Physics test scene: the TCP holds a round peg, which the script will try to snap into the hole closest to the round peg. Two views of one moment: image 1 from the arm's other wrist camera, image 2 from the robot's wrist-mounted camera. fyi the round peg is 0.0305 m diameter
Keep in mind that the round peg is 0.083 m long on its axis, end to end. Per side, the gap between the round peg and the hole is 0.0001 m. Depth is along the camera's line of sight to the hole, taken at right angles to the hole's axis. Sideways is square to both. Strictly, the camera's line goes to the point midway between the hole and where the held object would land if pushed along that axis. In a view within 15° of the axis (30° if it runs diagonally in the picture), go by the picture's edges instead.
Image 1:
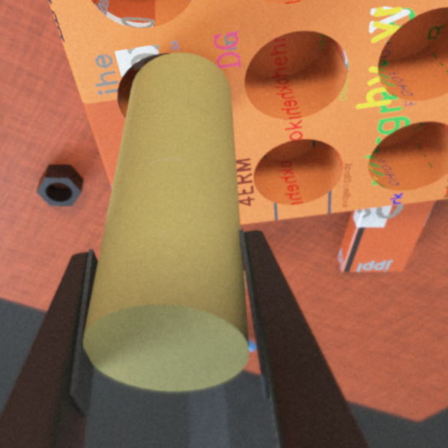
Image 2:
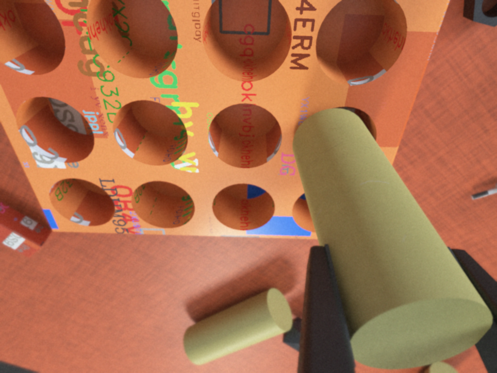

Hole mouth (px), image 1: (167, 97)
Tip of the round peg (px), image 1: (180, 97)
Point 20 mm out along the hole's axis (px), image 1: (167, 137)
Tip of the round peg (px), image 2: (328, 142)
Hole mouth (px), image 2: (338, 140)
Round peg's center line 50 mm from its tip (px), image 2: (368, 229)
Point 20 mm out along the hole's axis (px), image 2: (349, 168)
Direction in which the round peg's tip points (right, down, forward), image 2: [-0.05, -0.62, 0.78]
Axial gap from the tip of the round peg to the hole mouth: 1.1 mm
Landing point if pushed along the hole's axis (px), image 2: (328, 141)
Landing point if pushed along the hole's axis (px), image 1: (180, 95)
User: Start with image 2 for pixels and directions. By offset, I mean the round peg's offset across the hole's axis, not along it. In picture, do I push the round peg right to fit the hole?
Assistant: Yes
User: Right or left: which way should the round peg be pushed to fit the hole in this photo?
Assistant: It should be pushed to the right.
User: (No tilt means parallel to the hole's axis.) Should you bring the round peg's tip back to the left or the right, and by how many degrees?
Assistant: The right, 3.3°
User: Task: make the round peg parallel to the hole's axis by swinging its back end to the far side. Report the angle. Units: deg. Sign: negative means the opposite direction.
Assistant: -1.8
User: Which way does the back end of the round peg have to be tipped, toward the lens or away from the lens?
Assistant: Toward the lens
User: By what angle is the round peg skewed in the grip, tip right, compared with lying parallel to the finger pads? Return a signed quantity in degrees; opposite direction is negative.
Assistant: -3.7
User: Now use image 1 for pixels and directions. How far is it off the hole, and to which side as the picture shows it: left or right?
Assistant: 4.2 mm to the right
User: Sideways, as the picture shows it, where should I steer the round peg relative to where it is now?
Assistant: Further left
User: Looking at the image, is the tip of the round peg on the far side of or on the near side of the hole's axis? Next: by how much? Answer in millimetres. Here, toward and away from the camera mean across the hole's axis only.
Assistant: Near side, 0.8 mm
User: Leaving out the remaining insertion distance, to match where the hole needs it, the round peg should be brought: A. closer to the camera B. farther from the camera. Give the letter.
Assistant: B
